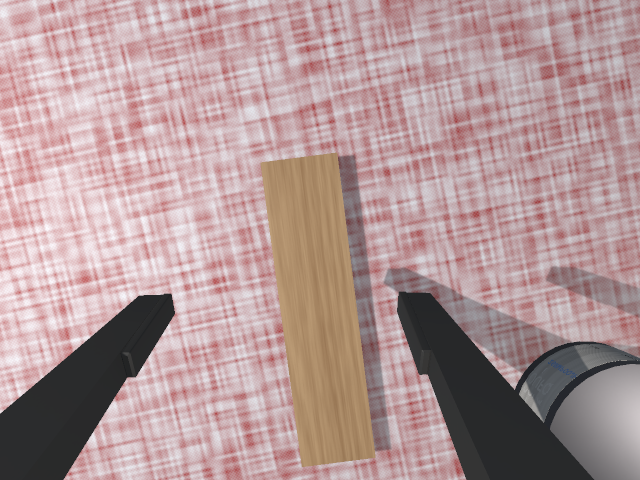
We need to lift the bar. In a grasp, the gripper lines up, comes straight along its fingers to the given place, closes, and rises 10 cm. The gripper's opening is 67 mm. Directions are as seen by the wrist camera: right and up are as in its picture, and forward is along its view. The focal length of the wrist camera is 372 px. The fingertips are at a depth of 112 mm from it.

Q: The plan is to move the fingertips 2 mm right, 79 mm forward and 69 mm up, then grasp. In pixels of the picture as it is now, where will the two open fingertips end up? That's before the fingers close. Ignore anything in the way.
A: (238, 141) and (369, 140)

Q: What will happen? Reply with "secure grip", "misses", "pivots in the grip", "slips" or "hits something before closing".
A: misses
